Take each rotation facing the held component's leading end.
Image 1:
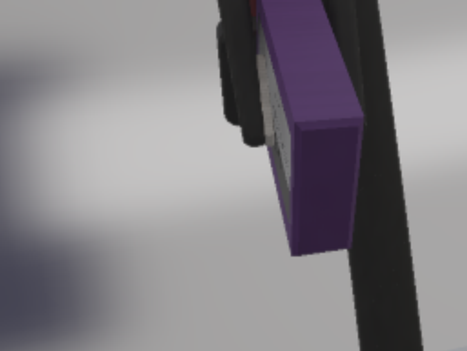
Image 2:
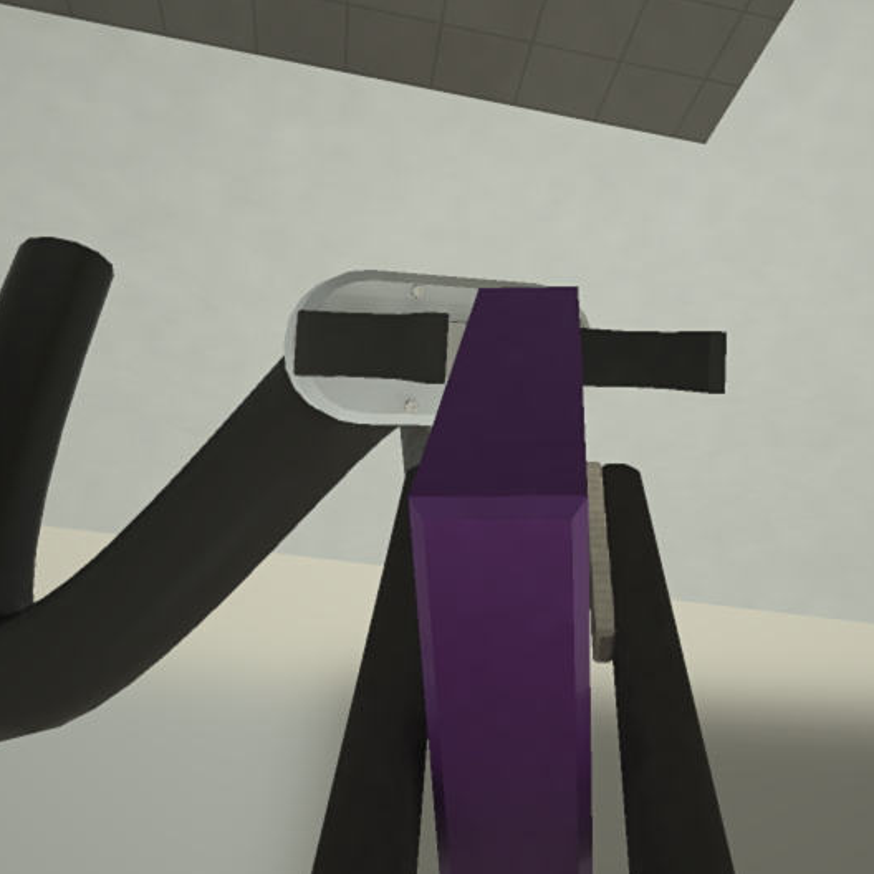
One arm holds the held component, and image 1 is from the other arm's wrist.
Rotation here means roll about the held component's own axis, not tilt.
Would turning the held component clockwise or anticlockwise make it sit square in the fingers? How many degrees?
anticlockwise, 2 degrees
